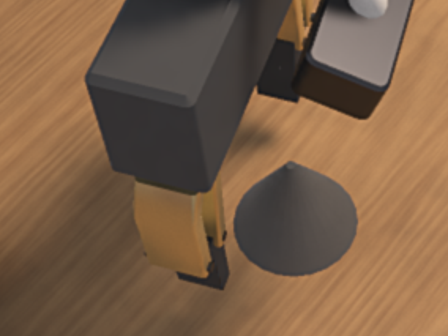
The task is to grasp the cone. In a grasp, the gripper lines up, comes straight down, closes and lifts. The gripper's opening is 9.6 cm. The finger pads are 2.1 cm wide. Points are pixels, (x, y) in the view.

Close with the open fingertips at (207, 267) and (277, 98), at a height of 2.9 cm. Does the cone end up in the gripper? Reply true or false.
false
